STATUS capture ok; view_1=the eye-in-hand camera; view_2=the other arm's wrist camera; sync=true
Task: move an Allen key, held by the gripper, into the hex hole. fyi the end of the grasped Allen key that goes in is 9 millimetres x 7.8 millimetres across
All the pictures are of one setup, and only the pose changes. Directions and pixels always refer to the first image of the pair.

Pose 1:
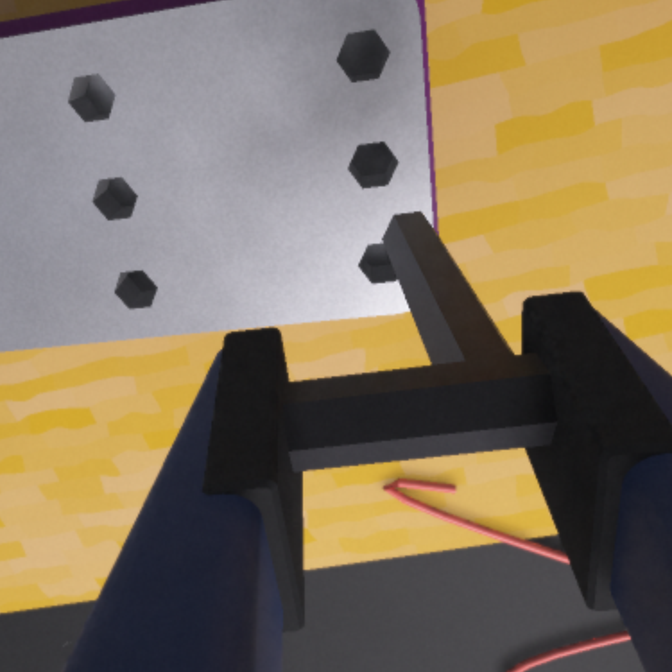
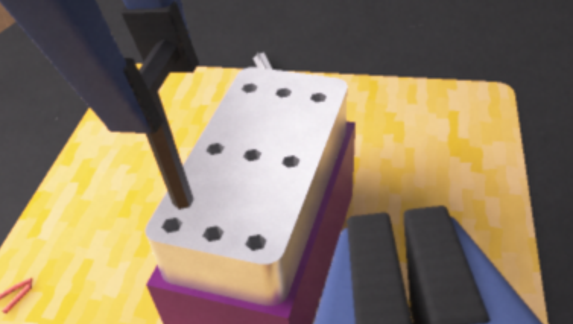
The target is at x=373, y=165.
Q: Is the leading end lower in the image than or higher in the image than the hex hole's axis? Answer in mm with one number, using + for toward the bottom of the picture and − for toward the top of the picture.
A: 6.5
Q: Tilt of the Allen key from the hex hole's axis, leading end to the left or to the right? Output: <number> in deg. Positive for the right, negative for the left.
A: -4
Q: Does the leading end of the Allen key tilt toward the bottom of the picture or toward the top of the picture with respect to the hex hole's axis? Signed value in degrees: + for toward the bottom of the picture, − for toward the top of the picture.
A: 1
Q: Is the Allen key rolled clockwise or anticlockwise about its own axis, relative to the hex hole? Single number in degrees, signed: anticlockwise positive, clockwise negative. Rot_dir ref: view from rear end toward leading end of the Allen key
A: 0
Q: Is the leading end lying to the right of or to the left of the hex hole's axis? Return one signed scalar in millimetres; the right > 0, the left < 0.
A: 5.6
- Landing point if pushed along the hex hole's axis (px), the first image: x=400, y=199

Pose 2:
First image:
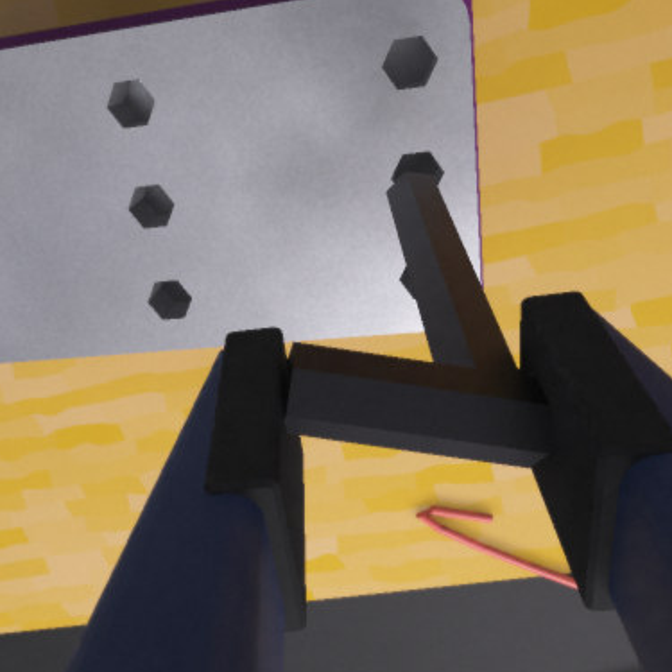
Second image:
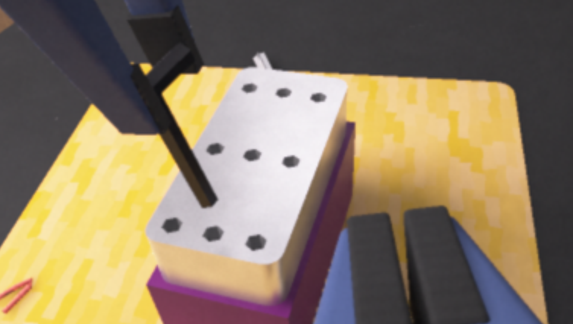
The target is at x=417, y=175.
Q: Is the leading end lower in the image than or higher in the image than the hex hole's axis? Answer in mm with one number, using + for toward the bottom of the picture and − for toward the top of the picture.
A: -0.6
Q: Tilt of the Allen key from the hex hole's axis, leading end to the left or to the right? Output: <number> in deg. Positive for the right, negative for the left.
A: -6
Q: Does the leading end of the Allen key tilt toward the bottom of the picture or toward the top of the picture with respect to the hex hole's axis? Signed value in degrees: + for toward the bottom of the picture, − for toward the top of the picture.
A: -9
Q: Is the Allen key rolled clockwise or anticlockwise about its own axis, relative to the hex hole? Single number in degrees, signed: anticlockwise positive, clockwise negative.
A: -18
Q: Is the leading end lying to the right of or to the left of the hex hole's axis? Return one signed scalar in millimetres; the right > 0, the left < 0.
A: -1.6
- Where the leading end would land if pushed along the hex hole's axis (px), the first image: x=409, y=172

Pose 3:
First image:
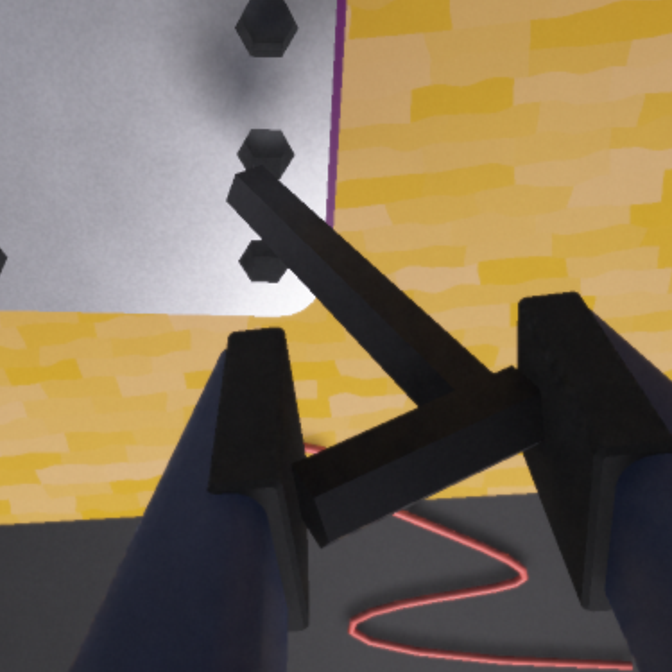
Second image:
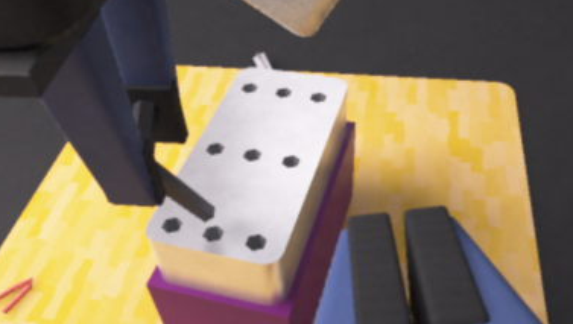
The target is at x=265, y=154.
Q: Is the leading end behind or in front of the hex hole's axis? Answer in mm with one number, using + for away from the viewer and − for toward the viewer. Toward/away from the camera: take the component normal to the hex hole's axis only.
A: 2.2
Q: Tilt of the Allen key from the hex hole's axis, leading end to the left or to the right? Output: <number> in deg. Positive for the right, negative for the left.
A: -27
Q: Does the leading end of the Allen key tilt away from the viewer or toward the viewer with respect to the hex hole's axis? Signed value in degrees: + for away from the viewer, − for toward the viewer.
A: -1
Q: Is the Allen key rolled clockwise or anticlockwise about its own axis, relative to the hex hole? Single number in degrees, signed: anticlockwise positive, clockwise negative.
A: 9
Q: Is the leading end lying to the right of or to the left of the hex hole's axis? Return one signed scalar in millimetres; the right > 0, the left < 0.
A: -1.8
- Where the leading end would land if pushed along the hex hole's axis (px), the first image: x=253, y=166
